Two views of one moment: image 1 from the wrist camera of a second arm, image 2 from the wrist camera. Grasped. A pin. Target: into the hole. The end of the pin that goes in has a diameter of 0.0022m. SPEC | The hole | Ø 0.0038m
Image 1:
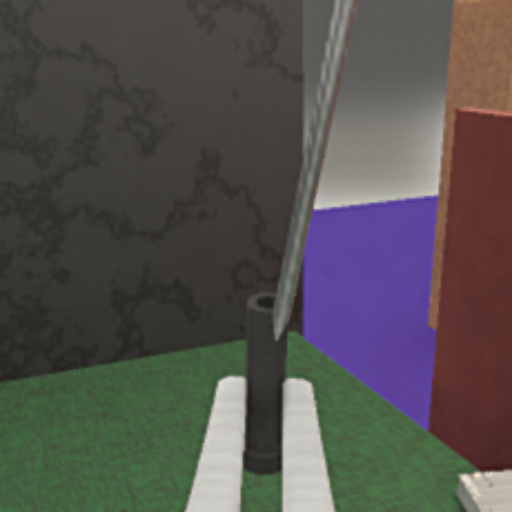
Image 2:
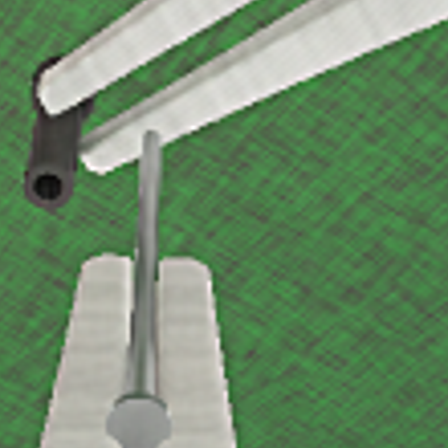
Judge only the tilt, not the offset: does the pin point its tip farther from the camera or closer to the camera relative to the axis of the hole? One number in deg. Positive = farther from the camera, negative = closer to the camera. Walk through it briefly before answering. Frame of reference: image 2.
If it were straight, the pin would be seen about 26° from end-on
It's seen about 17° from end-on
Its rear end leans 26 - 17 = 9° closer to the camera, so its tip points farther from the camera
=> 9
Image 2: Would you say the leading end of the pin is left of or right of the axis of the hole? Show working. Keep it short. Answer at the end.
Tip at [152, 130], hole at [48, 187]
Gap along the axis ≈ 2.9 mm
Pushed straight in, it lands at [152, 120]
Its miss has a component of 96.6 px right
Scale that way ≈ 8.06 px/mm
Offset = 96.6 / 8.06 = 12.0 mm
=> right
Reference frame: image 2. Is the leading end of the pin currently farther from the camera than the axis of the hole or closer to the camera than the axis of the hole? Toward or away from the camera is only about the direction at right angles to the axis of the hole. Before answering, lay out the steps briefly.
Image 2: tip at [152, 130], hole at [48, 187]
Image 1: tip at [276, 339], hole at [268, 302]
Let g be the gap along the axis, d the offset away from image 2's camera, and s the offset to the right in image 2
s ≈ 12.0 mm
In image 2 it looks -8.7 mm out along the axis: 0.49 g + 0.87 d - 0.06 s = -8.7
In image 1 it looks -4.8 mm out along the axis: 0.89 g + 0.28 d - 0.36 s = -4.8
Solving: g = 2.9 mm, d = -10.8 mm
=> closer
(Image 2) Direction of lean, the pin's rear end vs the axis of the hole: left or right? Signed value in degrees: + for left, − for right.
1
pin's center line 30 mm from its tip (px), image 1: [324, 106]
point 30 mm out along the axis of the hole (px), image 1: [275, 88]
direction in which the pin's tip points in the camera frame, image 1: [-0.16, 0.72, 0.67]
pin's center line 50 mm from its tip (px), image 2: [144, 303]
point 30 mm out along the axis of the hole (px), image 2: [27, 320]
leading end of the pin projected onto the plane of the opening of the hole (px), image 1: [275, 358]
